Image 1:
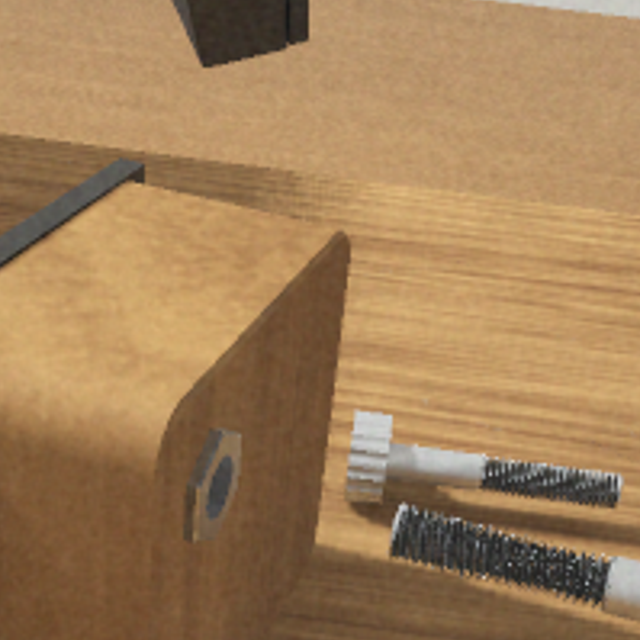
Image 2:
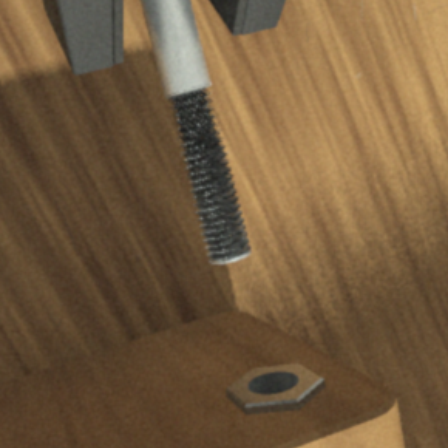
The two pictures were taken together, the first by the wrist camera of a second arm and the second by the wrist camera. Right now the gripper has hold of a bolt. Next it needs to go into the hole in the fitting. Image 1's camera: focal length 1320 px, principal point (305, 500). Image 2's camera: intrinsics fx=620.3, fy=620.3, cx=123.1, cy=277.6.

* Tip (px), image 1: (395, 530)
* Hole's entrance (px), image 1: (219, 487)
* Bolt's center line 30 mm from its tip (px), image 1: (615, 585)
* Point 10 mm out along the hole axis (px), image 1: (287, 506)
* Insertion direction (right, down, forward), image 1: [-0.94, -0.26, 0.23]
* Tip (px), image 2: (230, 257)
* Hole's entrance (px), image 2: (273, 382)
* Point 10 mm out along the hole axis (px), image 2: (262, 332)
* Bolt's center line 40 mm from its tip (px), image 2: (170, 22)
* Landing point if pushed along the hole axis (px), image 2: (258, 385)
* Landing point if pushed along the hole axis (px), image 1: (226, 483)
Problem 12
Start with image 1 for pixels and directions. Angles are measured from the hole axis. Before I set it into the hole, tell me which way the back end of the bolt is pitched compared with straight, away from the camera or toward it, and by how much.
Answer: Away from the camera by 2°
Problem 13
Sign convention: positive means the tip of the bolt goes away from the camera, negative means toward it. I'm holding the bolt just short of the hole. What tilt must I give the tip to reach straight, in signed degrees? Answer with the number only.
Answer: 2
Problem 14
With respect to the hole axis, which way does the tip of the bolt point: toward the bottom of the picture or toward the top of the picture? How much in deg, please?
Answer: Down, 1 degree
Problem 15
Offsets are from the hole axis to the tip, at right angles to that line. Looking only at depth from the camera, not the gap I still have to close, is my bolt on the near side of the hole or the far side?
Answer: It's on the far side.
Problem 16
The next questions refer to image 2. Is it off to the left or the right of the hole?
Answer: left
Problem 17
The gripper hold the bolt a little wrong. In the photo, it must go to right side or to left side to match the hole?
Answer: Right side
